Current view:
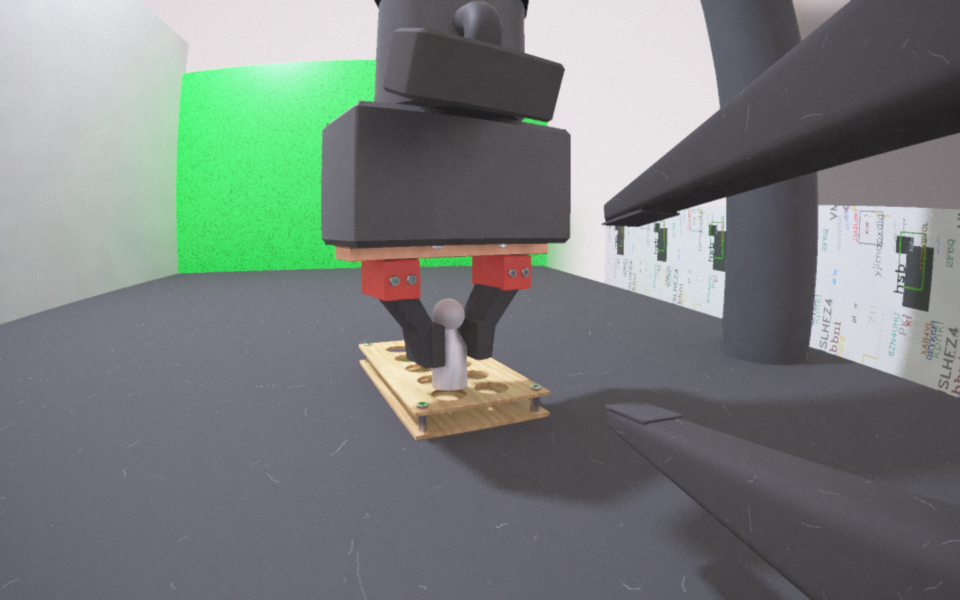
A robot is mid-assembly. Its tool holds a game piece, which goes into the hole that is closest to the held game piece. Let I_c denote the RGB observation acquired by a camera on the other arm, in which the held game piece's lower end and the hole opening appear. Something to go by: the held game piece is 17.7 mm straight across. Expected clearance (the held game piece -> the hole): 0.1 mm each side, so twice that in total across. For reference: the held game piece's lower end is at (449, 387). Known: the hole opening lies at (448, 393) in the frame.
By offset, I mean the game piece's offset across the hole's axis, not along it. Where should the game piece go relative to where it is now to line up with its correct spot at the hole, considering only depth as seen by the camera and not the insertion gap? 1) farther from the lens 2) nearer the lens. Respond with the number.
2
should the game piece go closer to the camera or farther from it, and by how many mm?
closer to the camera, 2.6 mm
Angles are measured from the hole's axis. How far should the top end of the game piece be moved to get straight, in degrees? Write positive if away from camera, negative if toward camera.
-7.0°
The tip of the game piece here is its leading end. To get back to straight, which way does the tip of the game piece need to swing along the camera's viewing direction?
Away from the camera
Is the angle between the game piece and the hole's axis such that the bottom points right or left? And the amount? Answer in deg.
Right, 0.6 deg
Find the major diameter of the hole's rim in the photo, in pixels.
36 px
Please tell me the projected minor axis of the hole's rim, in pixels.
12 px
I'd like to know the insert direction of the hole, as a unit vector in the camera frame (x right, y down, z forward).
[-0.01, 0.99, 0.16]
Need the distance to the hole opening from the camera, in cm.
24.1 cm
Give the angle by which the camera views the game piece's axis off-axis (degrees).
77.8 deg
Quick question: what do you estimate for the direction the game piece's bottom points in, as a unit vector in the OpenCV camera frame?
[0.01, 1.00, 0.03]
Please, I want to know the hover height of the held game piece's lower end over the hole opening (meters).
0.0026 m
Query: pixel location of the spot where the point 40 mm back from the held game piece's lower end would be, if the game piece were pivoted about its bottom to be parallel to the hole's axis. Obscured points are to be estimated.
(449, 308)
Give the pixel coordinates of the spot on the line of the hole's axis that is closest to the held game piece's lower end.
(448, 388)
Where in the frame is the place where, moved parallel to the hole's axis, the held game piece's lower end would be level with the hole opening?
(449, 392)
